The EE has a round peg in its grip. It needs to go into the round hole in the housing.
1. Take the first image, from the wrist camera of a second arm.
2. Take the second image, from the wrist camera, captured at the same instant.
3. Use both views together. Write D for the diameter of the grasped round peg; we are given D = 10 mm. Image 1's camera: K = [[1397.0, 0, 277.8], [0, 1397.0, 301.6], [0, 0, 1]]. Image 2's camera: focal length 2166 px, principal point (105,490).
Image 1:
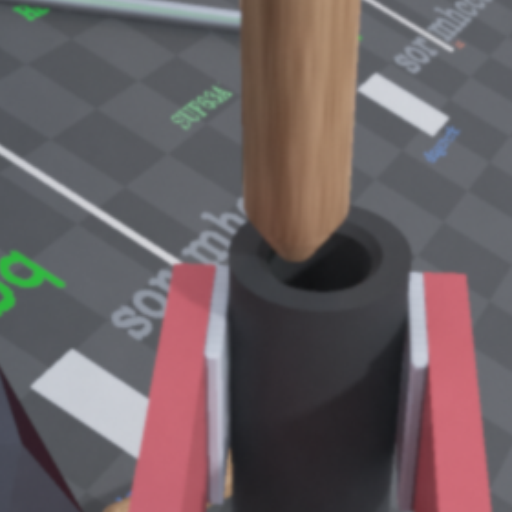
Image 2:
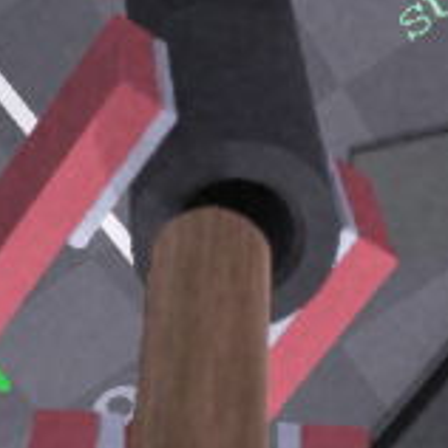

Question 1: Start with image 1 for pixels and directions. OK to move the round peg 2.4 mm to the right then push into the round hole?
Not yet. Swing the round peg's tail end 7 degrees further from the camera, pivoting on its tip. Then make that move, and guide it straight in.
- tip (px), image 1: (295,249)
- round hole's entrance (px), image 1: (320,253)
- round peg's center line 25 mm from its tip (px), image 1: (299,34)
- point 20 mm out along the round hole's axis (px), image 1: (326,71)
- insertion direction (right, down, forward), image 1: [-0.01, 0.78, 0.63]
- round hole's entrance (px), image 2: (235,238)
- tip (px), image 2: (212,224)
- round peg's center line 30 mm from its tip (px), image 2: (200,428)
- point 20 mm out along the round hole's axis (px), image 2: (247,346)
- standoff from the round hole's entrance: 0.3 mm
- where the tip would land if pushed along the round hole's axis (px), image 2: (212,223)
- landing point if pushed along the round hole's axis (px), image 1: (295,251)
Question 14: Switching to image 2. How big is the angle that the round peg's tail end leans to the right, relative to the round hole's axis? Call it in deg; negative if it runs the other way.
-5
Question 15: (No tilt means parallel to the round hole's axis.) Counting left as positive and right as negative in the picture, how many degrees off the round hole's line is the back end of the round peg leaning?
5°
